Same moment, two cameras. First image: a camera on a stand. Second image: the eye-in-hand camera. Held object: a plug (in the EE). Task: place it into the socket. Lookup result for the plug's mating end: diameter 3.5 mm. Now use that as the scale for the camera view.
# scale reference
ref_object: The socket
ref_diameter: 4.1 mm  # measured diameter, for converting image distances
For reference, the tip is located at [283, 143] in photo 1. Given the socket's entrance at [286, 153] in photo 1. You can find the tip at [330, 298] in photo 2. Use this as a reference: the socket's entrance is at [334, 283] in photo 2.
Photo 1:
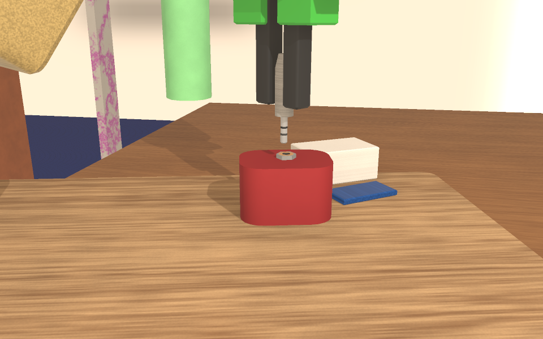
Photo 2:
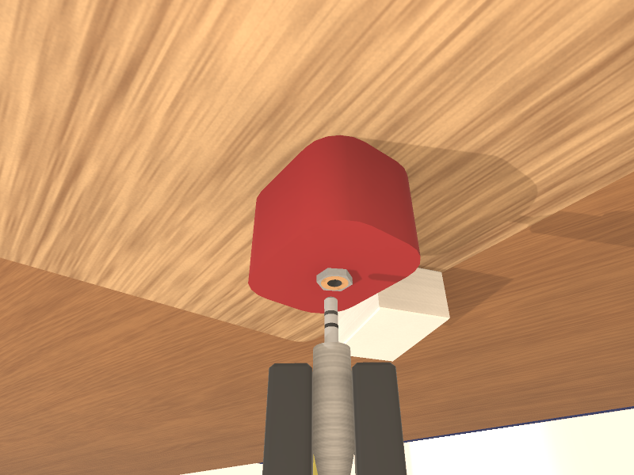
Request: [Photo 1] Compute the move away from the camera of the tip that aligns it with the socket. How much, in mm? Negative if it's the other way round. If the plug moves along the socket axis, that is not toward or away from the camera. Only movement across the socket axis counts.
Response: 2.9
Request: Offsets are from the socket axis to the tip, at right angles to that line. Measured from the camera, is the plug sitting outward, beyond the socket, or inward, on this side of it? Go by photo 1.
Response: Inward
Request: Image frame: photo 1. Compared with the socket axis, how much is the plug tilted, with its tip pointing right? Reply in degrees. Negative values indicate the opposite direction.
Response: 0
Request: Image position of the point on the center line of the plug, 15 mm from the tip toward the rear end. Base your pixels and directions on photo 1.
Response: [284, 113]
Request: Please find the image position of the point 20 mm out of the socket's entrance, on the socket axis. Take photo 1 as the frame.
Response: [286, 115]
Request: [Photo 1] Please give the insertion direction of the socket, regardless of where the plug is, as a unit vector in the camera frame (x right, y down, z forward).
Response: [0.00, 0.96, 0.29]
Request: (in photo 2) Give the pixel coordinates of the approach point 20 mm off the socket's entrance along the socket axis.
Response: [336, 351]
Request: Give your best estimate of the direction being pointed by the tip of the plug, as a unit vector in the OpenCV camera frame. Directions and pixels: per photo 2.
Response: [0.00, -0.82, 0.58]
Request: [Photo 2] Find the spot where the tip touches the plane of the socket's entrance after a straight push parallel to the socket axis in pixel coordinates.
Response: [330, 278]
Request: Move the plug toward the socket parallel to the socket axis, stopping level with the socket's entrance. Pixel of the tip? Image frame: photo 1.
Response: [283, 155]
